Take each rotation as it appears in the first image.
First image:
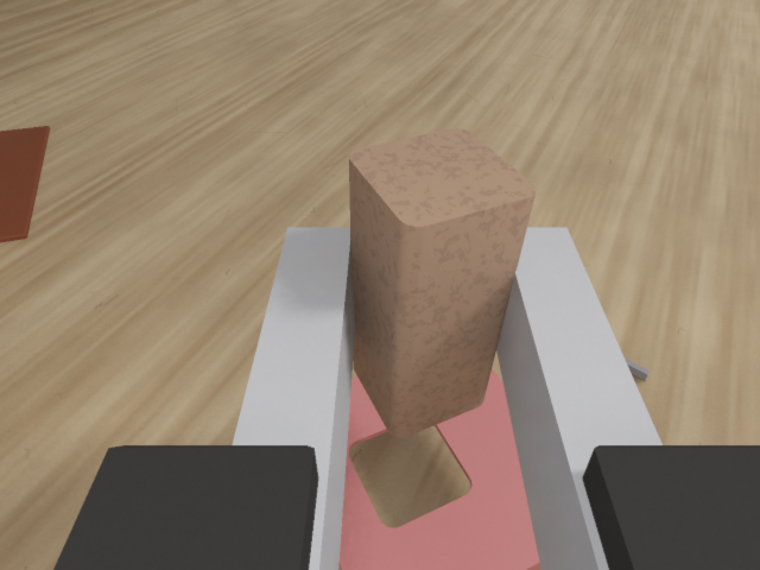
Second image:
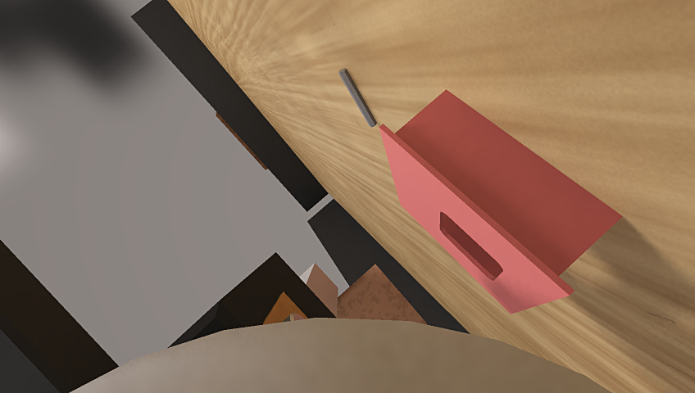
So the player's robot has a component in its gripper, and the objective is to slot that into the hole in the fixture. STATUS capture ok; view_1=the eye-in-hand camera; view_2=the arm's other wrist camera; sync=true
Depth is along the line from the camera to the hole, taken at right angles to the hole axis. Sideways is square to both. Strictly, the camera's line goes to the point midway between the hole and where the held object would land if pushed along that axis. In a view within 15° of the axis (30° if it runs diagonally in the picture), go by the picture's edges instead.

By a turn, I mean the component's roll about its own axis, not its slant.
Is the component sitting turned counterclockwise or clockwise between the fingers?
Counterclockwise
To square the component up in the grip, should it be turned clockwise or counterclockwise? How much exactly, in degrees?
Clockwise, 26.2 degrees
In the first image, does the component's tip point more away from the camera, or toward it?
Away
